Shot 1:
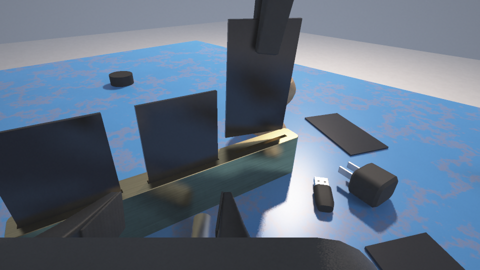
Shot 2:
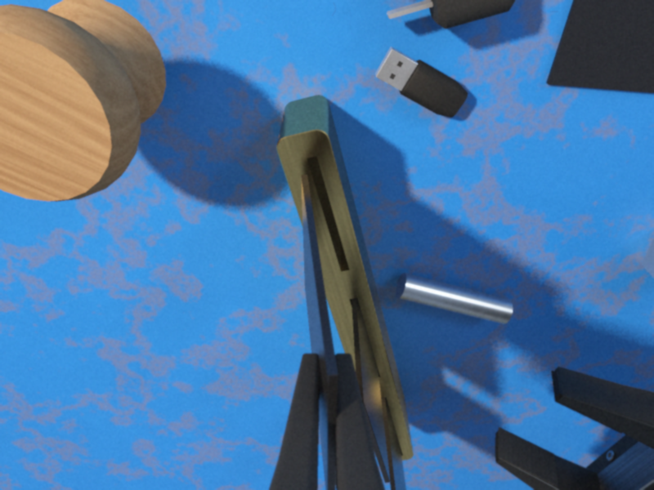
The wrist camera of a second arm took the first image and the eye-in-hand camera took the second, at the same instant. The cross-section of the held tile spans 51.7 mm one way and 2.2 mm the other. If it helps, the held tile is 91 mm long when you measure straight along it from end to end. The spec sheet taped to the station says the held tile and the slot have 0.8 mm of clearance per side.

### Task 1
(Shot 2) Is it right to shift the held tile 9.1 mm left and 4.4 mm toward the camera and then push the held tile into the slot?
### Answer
No. That move goes the wrong way. Tilt the held tile's rear end 6° left, pivoting on its tip. Twist it 14° counterclockwise, as seen from its rear end. Move the held tile 9.1 mm right and 4.4 mm toward the camera. Then slide it straight in.
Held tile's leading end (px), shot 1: (254, 132)
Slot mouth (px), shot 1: (262, 143)
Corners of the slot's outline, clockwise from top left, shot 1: (234, 151), (284, 134), (287, 136), (236, 153)
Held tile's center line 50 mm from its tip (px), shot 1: (260, 77)
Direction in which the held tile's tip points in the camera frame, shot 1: [-0.05, 0.81, 0.59]
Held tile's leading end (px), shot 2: (305, 234)
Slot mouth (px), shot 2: (329, 218)
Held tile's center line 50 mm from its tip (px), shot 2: (317, 326)
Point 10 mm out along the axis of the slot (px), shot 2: (329, 232)
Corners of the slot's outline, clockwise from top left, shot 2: (306, 158), (316, 156), (349, 269), (340, 271)
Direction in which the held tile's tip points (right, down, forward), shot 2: [-0.10, -0.57, 0.82]
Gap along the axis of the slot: 5.7 mm
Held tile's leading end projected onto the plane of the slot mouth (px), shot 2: (306, 227)
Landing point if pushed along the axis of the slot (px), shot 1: (253, 138)
